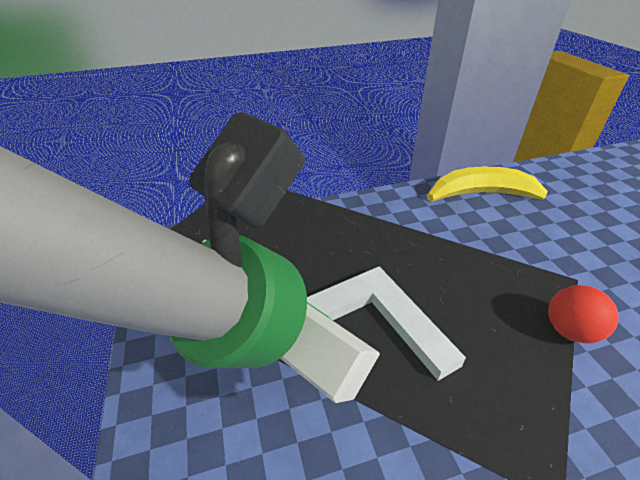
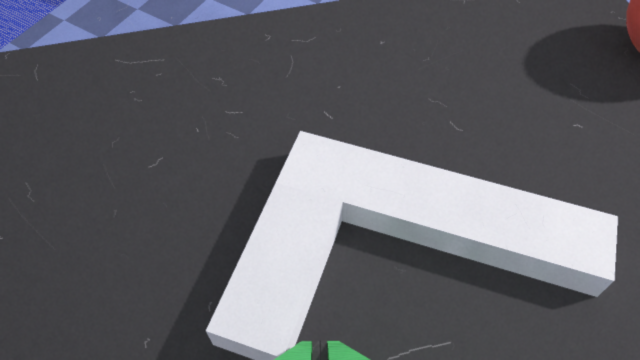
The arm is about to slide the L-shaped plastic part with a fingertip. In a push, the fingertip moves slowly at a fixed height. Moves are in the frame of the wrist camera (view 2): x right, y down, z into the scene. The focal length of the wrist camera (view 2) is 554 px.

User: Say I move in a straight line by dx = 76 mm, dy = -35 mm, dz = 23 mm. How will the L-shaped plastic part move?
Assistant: It slides, and turns counterclockwise by about 15° (seen from above).

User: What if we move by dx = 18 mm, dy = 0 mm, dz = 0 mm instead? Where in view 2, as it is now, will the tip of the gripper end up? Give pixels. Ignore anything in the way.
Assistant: (377, 355)

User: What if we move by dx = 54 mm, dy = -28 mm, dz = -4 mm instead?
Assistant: (502, 265)

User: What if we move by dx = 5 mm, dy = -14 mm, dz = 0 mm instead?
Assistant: (336, 310)
